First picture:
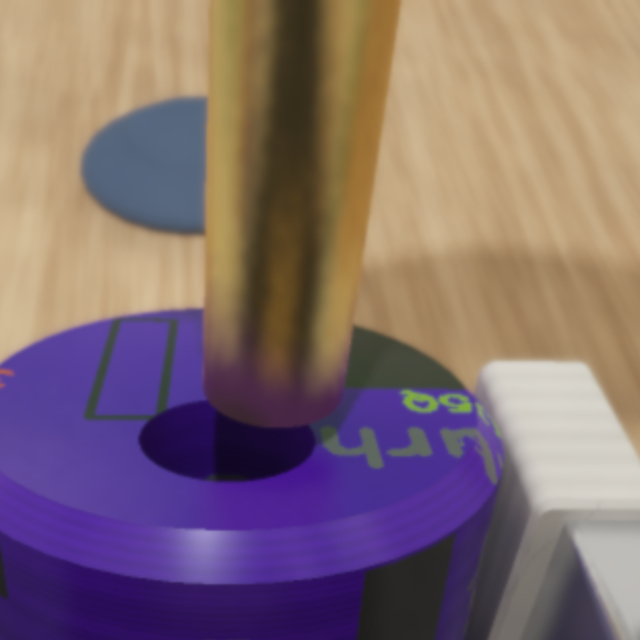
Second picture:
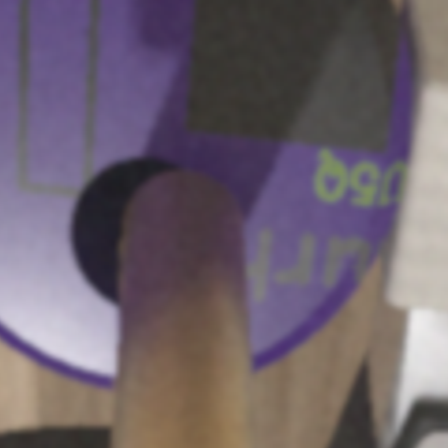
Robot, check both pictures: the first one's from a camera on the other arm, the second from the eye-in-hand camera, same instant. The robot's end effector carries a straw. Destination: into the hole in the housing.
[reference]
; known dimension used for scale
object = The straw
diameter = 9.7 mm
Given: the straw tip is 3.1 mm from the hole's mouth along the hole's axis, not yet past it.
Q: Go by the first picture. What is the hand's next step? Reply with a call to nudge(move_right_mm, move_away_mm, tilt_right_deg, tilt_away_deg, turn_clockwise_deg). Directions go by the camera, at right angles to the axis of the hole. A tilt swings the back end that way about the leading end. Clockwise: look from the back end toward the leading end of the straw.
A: nudge(-3.0, -1.8, -2, 9, 0)
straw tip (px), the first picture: [272, 386]
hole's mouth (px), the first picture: [227, 437]
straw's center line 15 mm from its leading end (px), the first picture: [291, 163]
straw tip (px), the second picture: [184, 232]
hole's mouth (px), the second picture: [144, 237]
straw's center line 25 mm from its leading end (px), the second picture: [184, 402]
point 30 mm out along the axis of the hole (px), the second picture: [132, 378]
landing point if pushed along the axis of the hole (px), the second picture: [184, 220]
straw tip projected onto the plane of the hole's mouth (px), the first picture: [270, 426]
